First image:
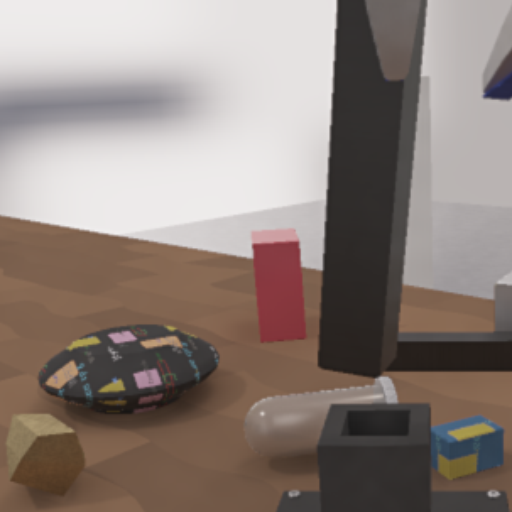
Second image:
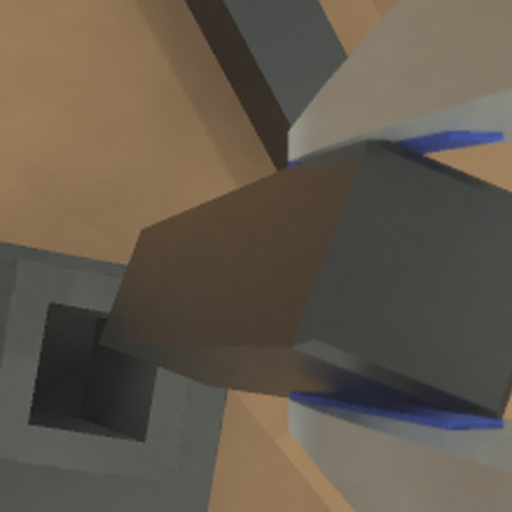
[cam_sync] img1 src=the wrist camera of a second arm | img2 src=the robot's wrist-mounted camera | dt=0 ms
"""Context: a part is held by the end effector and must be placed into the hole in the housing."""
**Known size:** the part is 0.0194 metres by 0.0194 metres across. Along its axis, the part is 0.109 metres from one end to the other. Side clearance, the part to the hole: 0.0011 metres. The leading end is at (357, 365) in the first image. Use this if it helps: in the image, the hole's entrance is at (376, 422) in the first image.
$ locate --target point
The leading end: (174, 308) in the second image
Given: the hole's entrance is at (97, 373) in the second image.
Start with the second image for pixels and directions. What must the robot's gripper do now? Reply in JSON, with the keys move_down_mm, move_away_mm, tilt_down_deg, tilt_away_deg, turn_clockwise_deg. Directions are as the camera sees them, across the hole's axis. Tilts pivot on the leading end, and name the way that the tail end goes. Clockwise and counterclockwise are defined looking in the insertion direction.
{"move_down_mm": 12.6, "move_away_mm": -4.5, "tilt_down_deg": 1, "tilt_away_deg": 7, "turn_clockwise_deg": -11}
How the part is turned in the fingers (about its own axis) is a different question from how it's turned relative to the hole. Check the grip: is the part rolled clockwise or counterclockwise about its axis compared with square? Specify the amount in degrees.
21 degrees clockwise
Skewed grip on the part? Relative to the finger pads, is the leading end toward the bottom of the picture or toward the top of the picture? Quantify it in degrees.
2 degrees down
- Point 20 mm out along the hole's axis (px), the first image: (374, 365)
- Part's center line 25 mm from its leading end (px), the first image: (363, 286)
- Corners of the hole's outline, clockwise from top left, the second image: (48, 302), (165, 322), (145, 442), (27, 424)
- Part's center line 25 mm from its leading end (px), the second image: (210, 304)
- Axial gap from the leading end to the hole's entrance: 25 mm
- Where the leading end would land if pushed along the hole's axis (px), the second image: (131, 306)
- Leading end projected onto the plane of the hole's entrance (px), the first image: (361, 438)
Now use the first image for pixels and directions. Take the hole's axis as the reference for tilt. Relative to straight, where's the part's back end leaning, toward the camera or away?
It's leaning toward the camera.
